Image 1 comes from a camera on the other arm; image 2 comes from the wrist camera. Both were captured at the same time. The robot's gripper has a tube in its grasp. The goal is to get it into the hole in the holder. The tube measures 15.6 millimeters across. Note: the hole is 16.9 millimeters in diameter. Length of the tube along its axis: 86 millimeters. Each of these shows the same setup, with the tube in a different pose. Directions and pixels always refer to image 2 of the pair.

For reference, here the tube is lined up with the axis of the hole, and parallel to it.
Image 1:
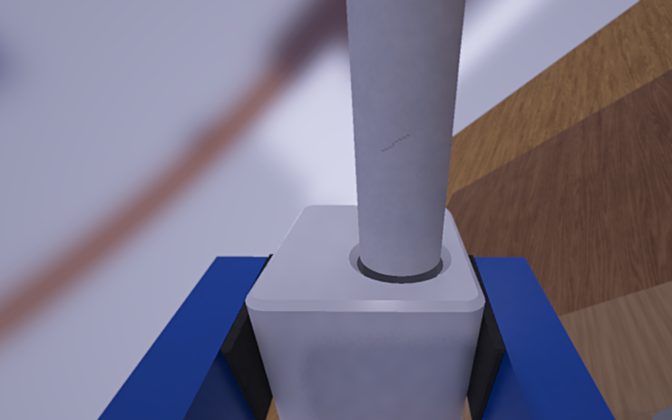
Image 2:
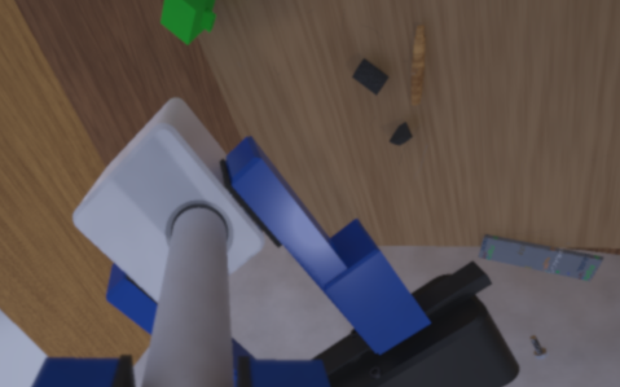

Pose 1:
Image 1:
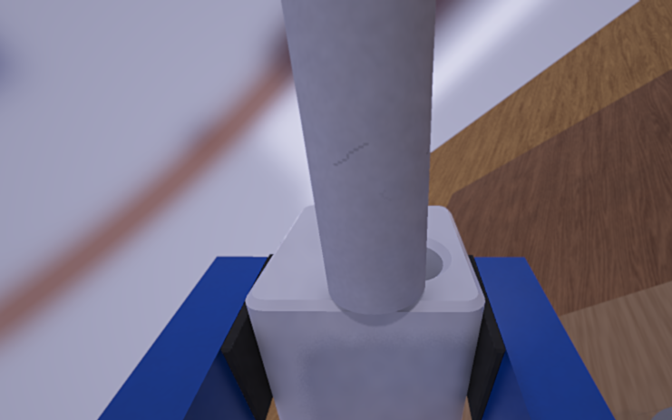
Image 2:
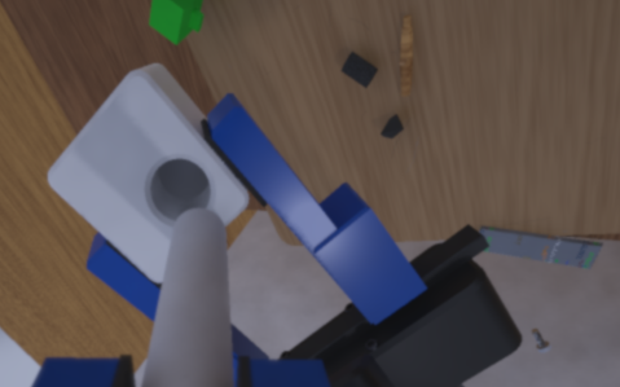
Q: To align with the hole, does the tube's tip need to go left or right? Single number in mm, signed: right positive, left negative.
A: -6.7

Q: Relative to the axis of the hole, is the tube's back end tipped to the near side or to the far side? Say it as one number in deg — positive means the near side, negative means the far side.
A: -2

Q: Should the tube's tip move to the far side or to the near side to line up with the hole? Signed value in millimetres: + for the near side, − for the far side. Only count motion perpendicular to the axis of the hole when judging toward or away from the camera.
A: 10.5

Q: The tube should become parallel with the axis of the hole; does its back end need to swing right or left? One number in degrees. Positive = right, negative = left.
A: 0
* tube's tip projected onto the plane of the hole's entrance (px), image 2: (199, 233)

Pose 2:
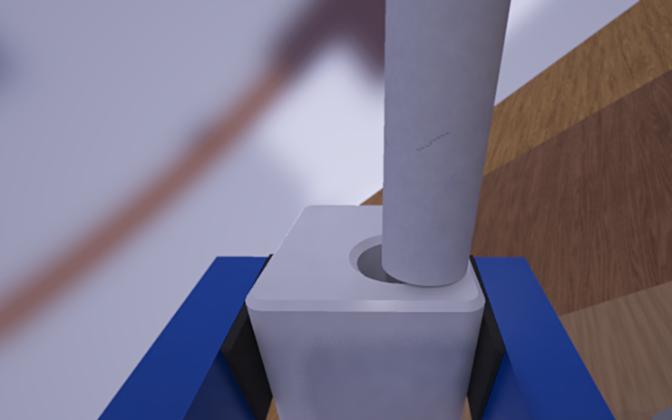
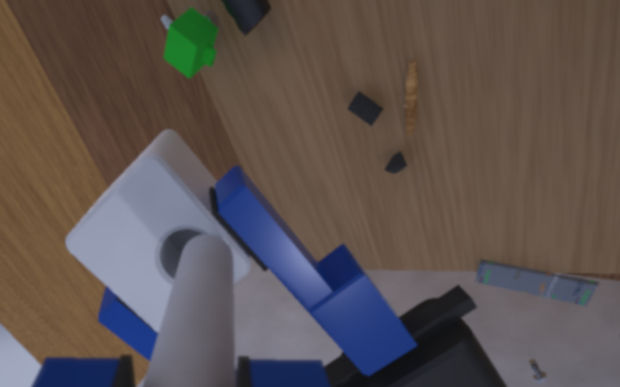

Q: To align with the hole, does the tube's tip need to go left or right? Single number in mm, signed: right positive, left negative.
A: -5.9

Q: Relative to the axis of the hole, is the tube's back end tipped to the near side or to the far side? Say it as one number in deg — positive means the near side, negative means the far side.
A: 3

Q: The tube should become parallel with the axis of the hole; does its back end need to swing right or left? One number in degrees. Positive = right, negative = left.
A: 1
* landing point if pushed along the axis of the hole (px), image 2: (207, 259)

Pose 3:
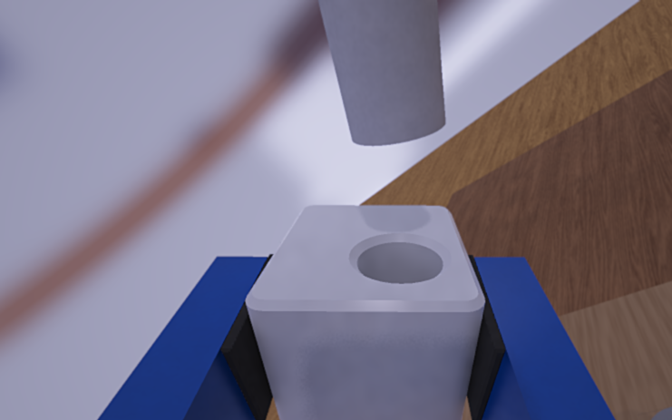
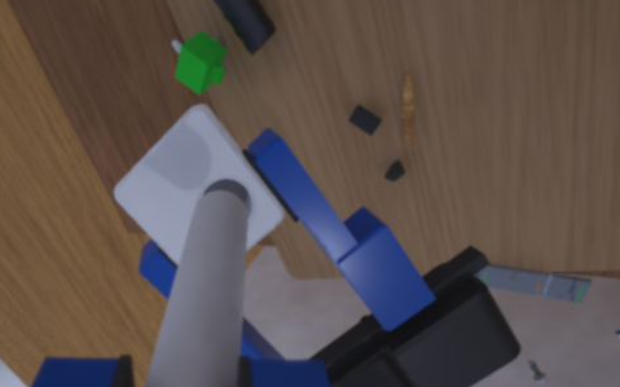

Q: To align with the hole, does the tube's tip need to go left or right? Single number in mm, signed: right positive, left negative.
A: 2.1

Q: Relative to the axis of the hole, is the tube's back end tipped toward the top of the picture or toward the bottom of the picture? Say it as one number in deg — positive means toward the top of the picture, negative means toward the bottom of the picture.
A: -10

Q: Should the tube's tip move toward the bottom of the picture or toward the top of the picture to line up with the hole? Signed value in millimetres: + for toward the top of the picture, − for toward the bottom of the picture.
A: -1.3

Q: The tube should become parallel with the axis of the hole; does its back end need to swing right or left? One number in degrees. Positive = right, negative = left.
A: 4
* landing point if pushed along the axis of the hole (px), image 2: (219, 203)
